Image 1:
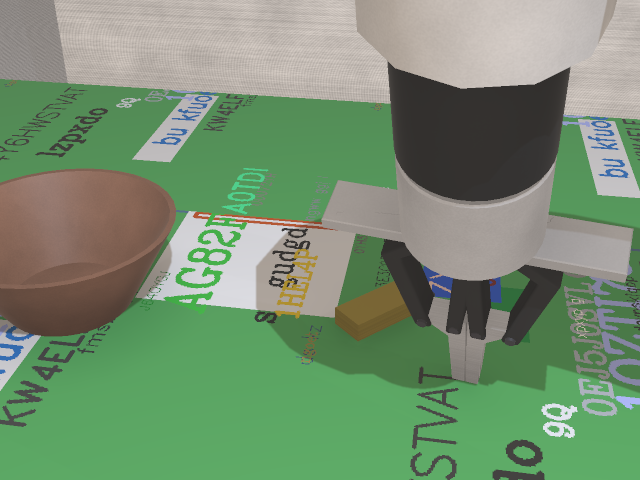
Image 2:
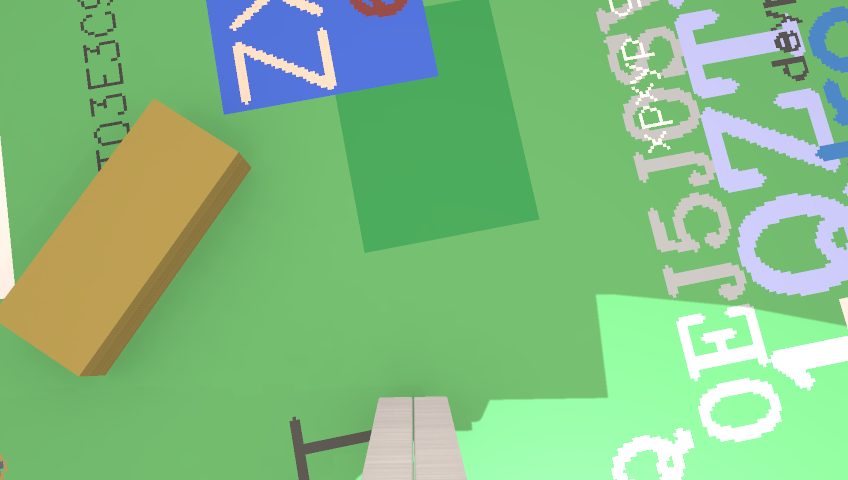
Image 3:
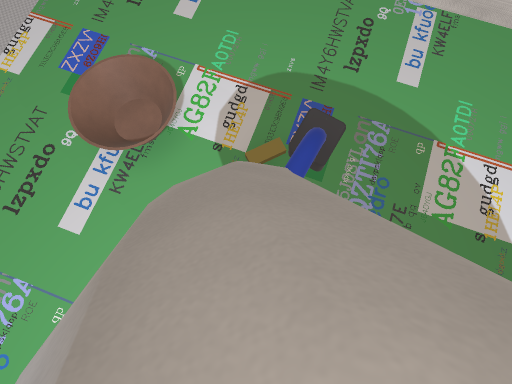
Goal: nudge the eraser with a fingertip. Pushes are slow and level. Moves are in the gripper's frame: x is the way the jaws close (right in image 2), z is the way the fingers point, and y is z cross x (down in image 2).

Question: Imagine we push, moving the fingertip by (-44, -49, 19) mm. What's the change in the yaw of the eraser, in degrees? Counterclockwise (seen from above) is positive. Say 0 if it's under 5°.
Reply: 30

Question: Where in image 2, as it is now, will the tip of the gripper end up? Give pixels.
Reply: (192, 160)

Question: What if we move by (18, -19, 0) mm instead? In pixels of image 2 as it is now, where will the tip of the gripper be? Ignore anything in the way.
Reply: (507, 329)

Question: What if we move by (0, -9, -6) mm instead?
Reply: (412, 390)
